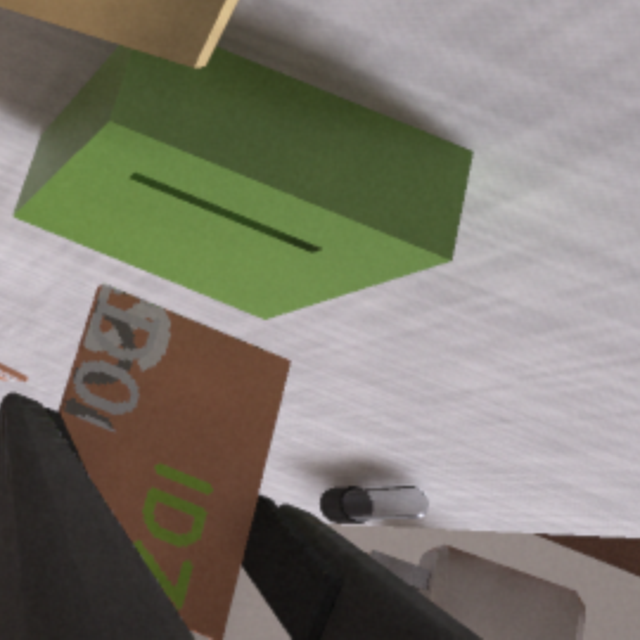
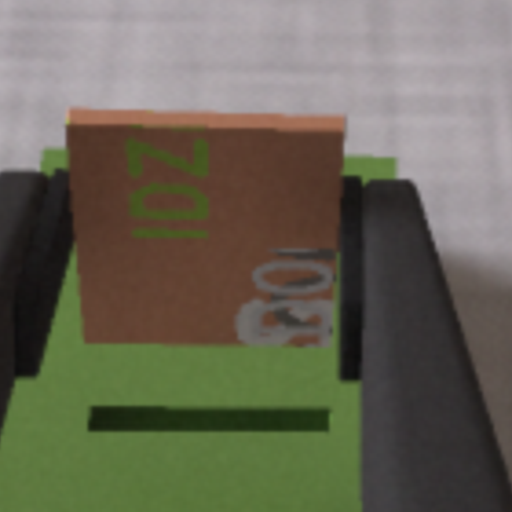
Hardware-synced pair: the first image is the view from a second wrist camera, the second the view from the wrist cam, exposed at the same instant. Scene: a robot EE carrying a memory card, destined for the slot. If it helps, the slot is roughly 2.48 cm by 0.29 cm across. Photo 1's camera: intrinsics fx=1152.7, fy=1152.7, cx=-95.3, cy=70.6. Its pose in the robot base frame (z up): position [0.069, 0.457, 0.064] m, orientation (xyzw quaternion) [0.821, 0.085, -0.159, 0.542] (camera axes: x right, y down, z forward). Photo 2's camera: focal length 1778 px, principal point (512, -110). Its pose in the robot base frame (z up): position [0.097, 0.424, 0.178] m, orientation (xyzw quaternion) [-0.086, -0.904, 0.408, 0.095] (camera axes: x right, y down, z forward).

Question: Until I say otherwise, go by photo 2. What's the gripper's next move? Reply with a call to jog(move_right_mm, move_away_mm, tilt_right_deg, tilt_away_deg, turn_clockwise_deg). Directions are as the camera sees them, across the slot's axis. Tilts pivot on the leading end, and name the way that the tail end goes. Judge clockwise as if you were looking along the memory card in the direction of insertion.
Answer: jog(0.0, -0.1, 0, 0, 0)
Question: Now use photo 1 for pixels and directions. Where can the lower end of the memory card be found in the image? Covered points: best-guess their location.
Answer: (194, 322)
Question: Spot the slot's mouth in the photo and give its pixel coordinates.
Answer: (224, 213)
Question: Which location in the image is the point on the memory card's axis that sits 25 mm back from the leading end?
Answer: (134, 534)
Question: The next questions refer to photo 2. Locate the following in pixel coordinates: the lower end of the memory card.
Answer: (209, 337)
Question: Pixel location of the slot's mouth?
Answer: (210, 419)
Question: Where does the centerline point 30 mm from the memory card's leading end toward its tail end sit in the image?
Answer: (207, 134)
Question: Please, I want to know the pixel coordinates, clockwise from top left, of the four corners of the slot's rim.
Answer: (90, 406), (330, 408), (329, 432), (86, 430)
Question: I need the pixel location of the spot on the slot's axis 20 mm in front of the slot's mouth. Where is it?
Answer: (208, 303)
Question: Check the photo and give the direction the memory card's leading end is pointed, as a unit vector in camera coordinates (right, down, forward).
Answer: [-0.10, 0.76, 0.65]
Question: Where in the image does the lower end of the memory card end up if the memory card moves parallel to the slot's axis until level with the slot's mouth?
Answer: (210, 418)
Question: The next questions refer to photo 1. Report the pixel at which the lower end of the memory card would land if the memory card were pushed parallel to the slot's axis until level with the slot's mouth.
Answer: (224, 213)
